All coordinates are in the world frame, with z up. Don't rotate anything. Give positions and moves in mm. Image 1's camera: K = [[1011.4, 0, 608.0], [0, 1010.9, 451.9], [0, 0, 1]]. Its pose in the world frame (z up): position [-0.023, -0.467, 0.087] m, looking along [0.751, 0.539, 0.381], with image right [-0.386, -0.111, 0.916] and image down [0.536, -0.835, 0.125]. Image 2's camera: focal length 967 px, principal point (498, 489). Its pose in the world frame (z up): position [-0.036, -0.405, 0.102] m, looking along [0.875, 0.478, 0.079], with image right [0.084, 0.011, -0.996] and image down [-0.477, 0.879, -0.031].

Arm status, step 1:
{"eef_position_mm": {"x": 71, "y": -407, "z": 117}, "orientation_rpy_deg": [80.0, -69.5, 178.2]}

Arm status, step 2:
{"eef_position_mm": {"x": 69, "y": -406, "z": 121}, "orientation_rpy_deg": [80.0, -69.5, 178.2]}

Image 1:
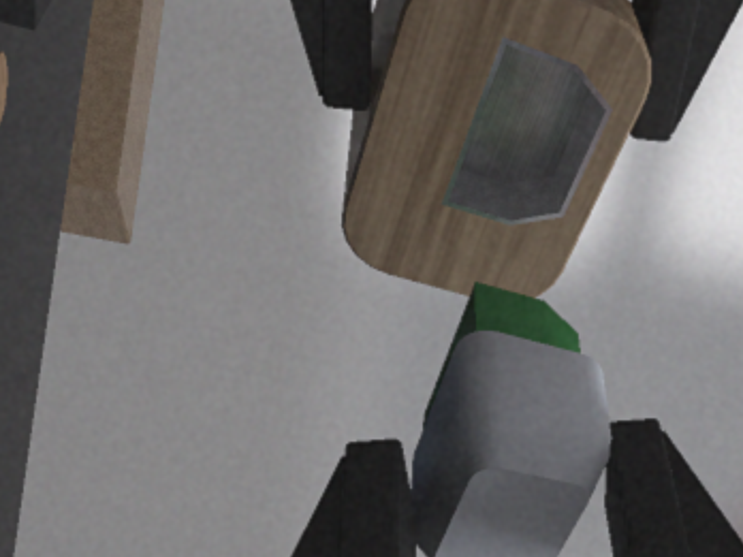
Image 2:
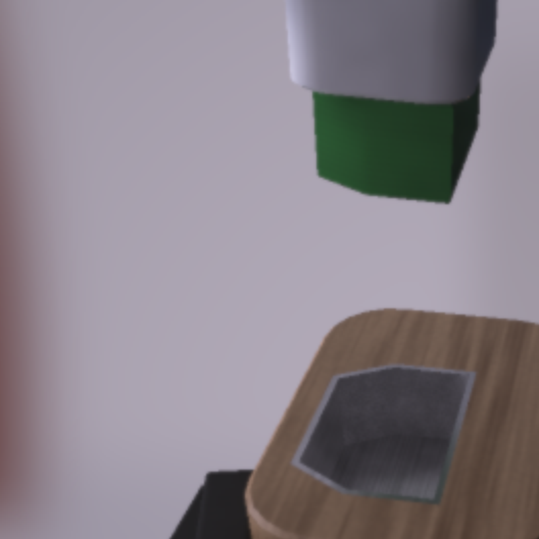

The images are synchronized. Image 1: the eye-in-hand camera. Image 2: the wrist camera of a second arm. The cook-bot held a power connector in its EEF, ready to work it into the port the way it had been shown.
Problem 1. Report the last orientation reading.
[80.0, -69.5, 178.2]
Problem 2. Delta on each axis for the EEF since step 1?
{"x": -2, "y": 1, "z": 4}
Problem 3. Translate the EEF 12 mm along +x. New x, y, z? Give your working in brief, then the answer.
Now at {"x": 69, "y": -406, "z": 121}
Move by {"x": 12, "y": 0, "z": 0}
x: 69 + 12 = 81
y: -406 + 0 = -406
z: 121 + 0 = 121
Answer: {"x": 81, "y": -406, "z": 121}
